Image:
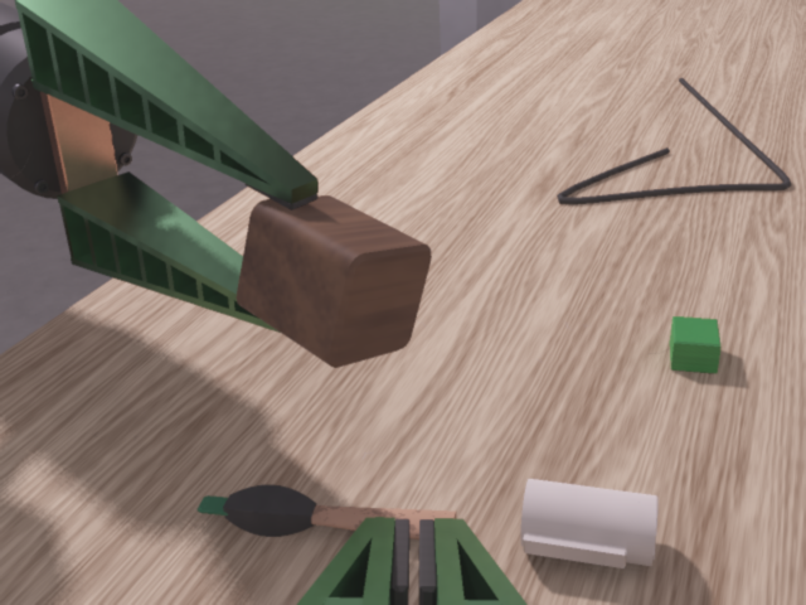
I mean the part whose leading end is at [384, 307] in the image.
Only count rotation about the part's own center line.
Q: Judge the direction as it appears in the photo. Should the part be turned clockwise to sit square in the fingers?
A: No
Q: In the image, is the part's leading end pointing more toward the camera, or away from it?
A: Toward
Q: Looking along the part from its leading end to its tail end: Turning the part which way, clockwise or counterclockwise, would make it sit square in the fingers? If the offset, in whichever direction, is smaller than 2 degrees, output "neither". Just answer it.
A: Counterclockwise
